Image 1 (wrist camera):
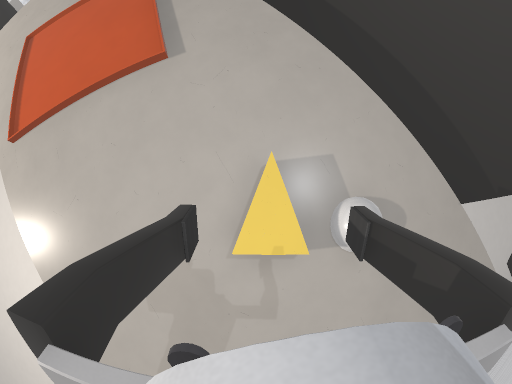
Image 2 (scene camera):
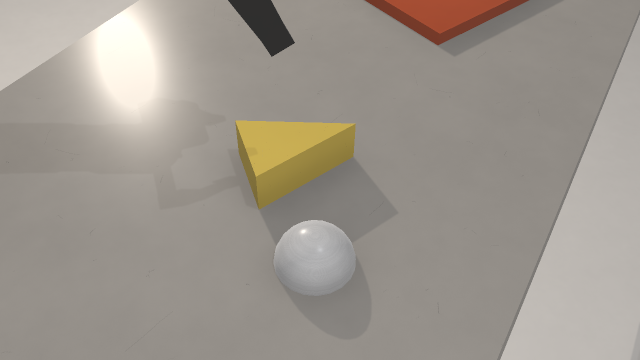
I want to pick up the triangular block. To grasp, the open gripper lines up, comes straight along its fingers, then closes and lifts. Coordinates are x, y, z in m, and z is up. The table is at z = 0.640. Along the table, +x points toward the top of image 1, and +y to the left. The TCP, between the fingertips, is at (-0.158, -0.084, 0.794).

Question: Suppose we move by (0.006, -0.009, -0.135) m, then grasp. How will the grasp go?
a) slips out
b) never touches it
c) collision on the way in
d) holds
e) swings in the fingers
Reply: d

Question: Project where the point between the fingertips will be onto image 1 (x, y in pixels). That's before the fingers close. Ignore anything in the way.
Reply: (271, 221)

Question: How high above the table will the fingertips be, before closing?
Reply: 0.019 m

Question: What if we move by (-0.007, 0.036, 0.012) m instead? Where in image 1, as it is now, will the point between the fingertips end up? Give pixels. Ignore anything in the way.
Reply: (191, 239)

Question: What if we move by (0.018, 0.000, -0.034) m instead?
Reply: (269, 196)

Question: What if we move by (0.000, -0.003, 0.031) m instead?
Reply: (292, 222)

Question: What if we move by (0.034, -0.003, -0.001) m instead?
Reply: (279, 154)
